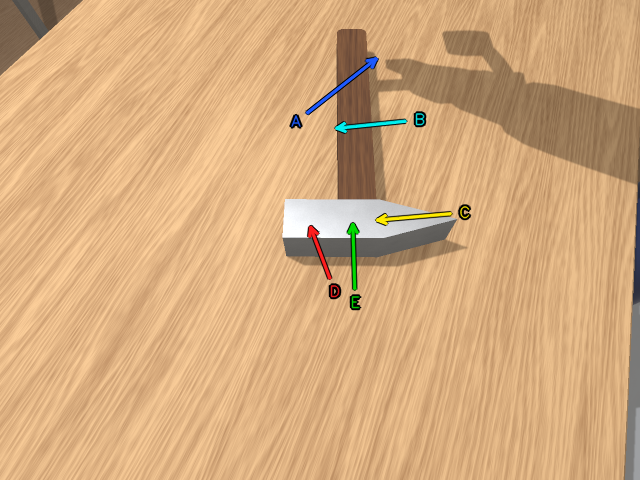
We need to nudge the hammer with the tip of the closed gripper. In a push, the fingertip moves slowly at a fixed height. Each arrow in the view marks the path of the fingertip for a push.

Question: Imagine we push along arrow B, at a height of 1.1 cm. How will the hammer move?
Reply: It slides, and turns counterclockwise by about 20° (seen from above).
